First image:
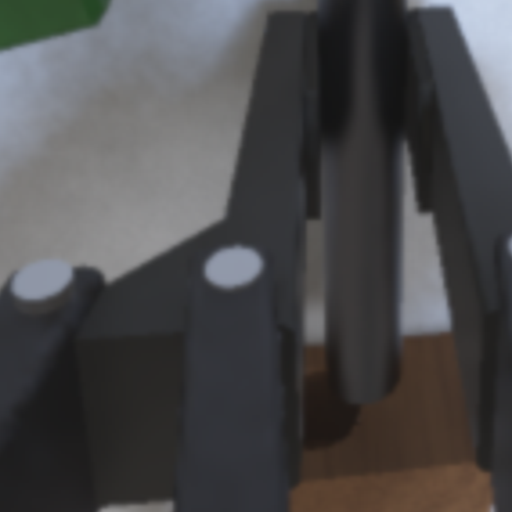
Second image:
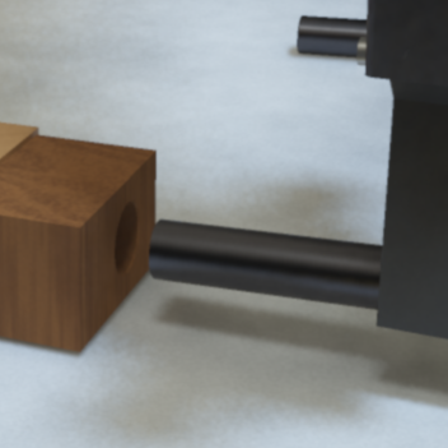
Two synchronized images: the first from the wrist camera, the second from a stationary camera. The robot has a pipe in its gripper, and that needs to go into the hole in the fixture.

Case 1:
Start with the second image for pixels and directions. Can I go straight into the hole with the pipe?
No. Move the pipe 1.1 mm toward the top of the picture and 8.0 mm away from the viewer. Then push it straight in.
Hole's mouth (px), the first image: (314, 407)
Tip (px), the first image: (363, 371)
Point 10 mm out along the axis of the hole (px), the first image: (313, 358)
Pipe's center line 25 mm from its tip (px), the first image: (363, 244)
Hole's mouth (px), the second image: (127, 238)
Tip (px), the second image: (158, 249)
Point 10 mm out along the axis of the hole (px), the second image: (175, 246)
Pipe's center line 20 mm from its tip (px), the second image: (261, 262)
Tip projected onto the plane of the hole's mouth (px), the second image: (114, 242)
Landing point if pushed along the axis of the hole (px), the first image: (364, 414)
